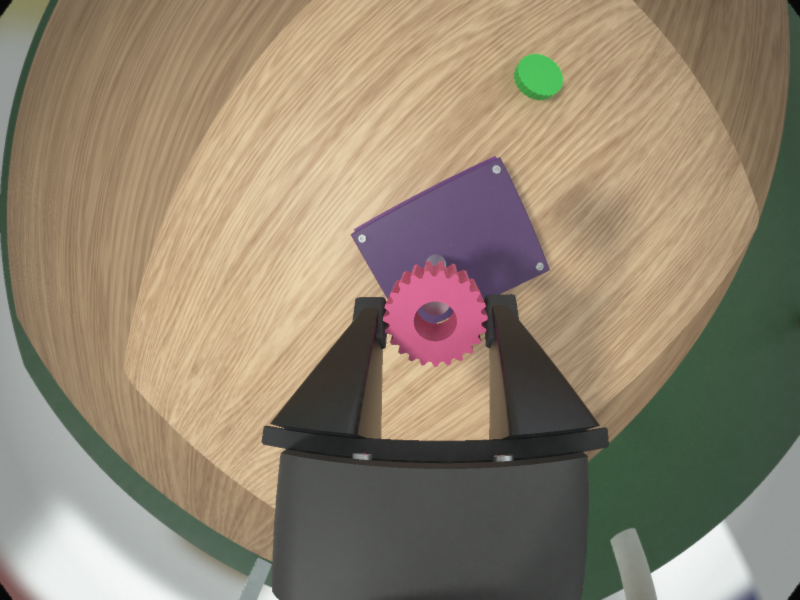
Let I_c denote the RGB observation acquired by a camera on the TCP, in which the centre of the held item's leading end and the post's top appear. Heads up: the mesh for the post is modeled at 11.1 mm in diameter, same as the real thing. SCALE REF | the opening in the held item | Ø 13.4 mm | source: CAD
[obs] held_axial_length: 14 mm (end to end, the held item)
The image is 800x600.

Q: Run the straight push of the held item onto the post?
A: Yes. It's lined up and straight, so slide it straight on.
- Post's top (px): [435, 301]
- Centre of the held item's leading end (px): [435, 306]
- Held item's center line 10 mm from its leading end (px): [435, 316]
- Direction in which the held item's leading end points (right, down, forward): [0.11, -0.33, 0.94]
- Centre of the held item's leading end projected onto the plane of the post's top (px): [435, 301]
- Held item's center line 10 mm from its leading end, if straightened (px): [435, 316]
